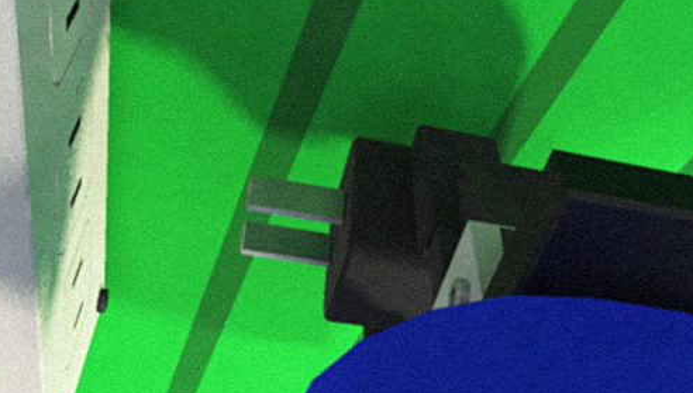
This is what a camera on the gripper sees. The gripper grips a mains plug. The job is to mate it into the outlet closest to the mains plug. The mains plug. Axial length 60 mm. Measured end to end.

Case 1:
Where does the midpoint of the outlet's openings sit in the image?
[75, 163]

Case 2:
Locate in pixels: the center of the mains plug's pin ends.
[244, 215]

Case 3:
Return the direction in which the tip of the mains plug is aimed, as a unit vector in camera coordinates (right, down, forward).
[-0.97, -0.14, -0.18]

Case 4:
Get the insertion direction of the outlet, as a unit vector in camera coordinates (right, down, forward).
[-0.96, -0.18, -0.22]

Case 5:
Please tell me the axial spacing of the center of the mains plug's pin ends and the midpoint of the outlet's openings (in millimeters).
27

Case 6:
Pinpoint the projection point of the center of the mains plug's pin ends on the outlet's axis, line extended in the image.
[248, 198]

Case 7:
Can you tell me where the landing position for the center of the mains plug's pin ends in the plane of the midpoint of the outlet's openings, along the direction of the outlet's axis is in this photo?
[76, 181]

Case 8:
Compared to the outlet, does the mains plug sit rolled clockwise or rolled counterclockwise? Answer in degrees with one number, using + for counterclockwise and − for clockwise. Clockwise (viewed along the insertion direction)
10

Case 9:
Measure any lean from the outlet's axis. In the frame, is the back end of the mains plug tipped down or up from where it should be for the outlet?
up

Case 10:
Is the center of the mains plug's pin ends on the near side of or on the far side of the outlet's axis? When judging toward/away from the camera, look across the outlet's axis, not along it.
Far side

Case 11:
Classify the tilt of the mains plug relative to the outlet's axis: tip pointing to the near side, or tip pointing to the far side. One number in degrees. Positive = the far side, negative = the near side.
2

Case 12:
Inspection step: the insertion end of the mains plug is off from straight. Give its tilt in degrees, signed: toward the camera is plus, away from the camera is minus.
-2°

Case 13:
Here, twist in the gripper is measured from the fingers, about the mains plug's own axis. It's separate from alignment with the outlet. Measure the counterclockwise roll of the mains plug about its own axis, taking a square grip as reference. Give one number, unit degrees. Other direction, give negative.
13
